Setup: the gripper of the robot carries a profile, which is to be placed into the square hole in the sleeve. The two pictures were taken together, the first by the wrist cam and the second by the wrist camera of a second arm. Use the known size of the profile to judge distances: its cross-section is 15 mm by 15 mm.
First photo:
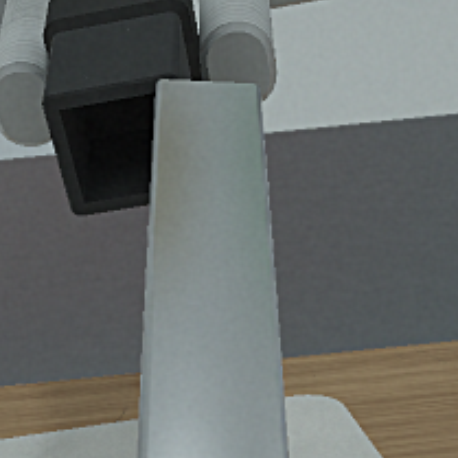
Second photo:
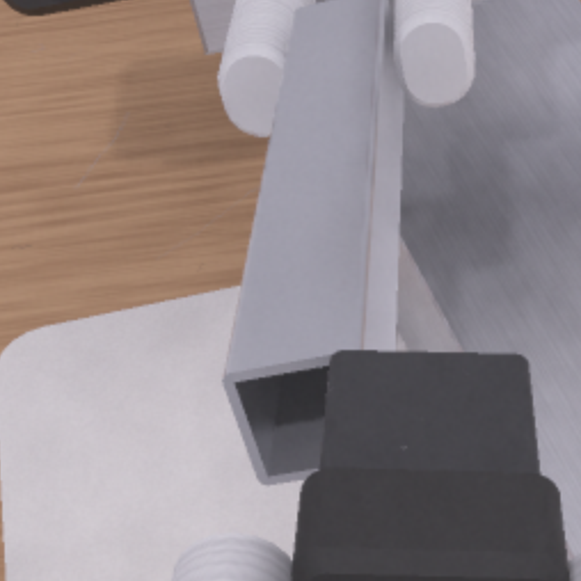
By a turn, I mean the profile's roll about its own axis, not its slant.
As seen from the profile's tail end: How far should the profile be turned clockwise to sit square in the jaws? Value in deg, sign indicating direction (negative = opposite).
-2
